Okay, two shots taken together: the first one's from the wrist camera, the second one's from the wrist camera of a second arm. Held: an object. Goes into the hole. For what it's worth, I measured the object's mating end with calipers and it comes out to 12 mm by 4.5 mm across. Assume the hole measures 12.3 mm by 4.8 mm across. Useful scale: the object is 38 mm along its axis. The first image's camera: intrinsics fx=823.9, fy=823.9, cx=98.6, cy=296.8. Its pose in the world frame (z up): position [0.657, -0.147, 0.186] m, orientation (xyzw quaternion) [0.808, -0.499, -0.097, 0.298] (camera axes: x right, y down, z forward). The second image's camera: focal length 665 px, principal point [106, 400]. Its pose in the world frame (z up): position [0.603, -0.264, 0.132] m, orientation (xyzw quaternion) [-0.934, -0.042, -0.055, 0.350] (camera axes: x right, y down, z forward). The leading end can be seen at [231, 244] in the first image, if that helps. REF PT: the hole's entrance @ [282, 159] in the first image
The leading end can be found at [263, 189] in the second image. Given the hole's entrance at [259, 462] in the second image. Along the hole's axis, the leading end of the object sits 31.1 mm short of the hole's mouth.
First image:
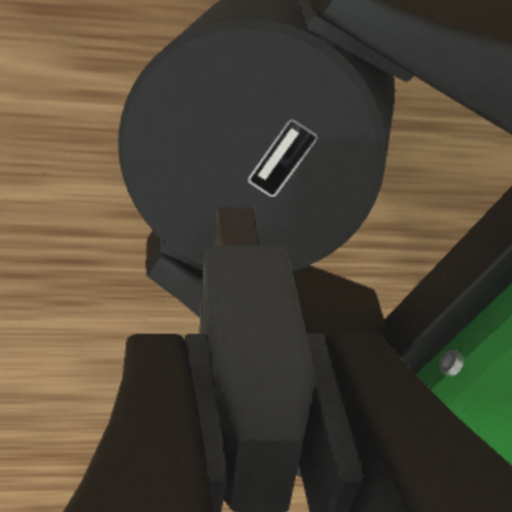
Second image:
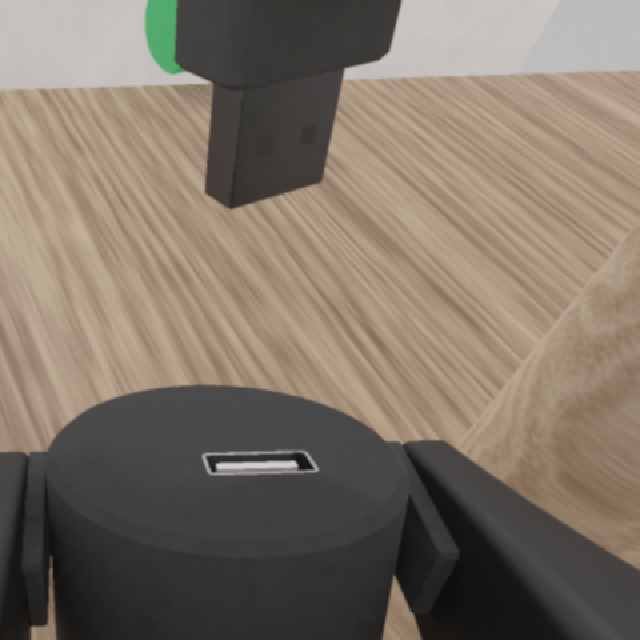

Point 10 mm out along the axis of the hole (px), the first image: [271, 182]
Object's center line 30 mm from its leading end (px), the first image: [256, 417]
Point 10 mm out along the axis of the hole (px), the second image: [265, 384]
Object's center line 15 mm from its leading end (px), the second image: [287, 25]
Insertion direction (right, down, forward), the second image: [0.02, 0.92, 0.38]
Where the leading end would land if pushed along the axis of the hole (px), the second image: [244, 458]
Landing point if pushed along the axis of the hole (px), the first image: [270, 162]
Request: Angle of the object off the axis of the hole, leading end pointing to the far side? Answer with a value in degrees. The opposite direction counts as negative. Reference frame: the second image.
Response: 19
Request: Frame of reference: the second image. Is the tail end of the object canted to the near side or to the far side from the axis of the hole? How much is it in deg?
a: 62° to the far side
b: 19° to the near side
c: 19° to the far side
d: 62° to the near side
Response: b
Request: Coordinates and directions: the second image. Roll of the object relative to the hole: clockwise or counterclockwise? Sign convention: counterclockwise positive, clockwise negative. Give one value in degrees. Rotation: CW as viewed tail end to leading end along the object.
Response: 27
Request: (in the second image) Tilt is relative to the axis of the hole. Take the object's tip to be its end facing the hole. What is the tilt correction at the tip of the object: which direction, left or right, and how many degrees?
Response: Right, 4°
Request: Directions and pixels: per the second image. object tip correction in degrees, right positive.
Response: 4
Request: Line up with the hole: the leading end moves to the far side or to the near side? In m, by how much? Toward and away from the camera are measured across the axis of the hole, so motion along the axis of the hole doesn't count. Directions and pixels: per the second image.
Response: Near side, 0.001 m
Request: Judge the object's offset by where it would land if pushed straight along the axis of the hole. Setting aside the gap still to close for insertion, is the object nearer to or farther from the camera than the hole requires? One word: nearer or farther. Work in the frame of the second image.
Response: farther
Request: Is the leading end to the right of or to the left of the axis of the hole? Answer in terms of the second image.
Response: Left
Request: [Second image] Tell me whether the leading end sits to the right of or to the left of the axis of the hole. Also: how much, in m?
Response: Left, 0.002 m
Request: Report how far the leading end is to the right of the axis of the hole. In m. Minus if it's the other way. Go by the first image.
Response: -0.001
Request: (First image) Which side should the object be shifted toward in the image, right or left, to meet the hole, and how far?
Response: Right, 1 mm
